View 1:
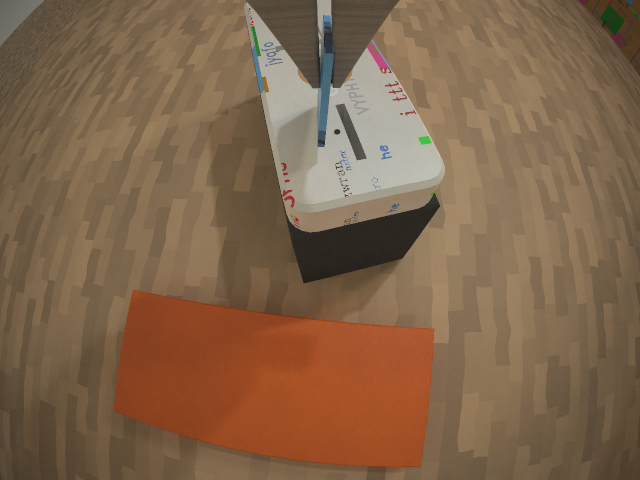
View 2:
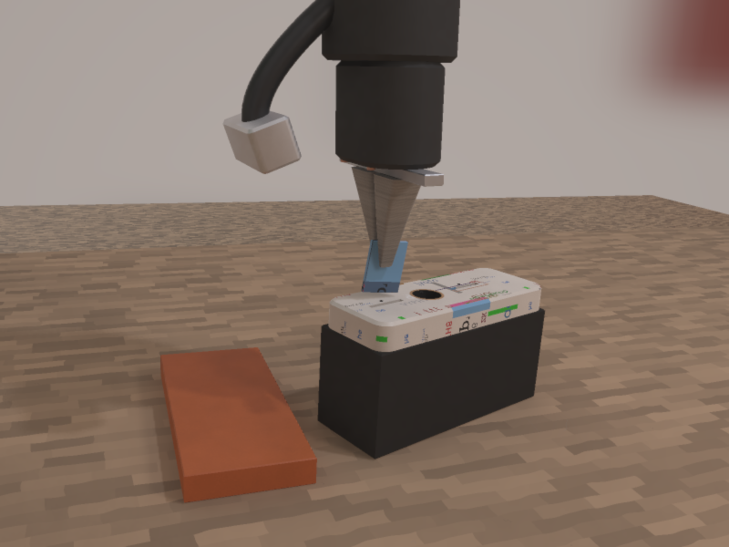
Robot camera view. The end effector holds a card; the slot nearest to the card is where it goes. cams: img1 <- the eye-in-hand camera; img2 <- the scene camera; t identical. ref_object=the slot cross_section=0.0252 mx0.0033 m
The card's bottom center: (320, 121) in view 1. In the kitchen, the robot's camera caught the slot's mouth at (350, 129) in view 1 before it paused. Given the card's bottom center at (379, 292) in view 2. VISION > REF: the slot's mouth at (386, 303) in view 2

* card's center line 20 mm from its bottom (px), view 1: (324, 69)
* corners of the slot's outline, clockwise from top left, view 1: (335, 105), (344, 103), (366, 158), (356, 160)
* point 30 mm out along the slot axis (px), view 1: (356, 57)
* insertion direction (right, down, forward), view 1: [0.02, 0.36, 0.93]
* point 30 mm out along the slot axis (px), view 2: (389, 253)
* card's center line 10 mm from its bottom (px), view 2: (382, 276)
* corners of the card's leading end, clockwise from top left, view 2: (361, 291), (396, 291), (397, 292), (362, 292)
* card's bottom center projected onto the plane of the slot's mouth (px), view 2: (379, 298)
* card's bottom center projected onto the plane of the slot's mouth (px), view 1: (320, 129)
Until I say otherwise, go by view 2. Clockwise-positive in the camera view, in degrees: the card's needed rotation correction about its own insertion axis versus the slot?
-14°
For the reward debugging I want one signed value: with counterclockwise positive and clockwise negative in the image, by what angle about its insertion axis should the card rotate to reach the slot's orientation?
14°
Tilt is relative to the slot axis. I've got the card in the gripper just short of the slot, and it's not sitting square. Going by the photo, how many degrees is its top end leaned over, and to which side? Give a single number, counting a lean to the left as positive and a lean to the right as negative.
-7°
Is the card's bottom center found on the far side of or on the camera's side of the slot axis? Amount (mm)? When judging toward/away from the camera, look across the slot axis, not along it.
far side, 8.7 mm
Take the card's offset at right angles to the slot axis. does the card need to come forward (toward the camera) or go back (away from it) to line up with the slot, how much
forward, 8.7 mm
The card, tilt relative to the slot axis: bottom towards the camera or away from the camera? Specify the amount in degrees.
away, 1 deg
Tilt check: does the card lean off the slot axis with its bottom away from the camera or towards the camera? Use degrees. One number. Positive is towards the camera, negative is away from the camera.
-1
